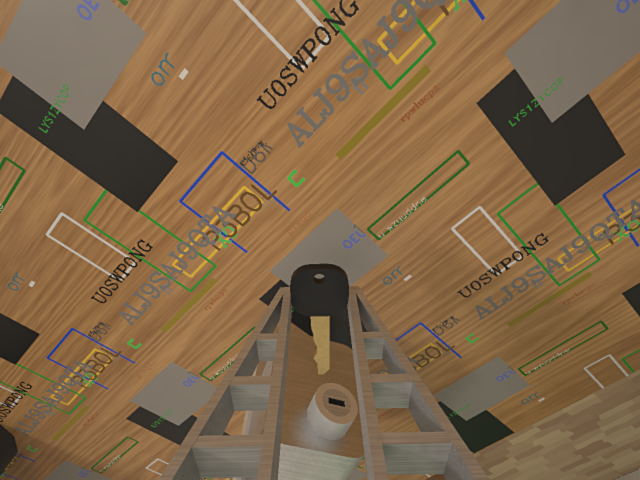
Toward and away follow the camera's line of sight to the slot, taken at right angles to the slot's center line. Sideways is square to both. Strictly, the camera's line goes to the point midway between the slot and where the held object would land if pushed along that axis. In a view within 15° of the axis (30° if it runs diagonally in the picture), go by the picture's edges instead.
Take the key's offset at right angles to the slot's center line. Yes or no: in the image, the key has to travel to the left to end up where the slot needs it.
No
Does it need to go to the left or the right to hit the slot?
right
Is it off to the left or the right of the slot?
left
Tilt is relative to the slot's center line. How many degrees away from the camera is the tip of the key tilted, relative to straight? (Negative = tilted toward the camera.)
9°
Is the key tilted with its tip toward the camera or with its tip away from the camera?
It's tilted 9° with its tip away from the camera.
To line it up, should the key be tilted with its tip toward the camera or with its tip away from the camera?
Tilt it 9° with its tip toward the camera.
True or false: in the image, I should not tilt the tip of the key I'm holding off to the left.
False
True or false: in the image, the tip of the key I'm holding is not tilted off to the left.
True
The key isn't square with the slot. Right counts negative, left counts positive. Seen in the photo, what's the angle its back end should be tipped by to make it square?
-18°
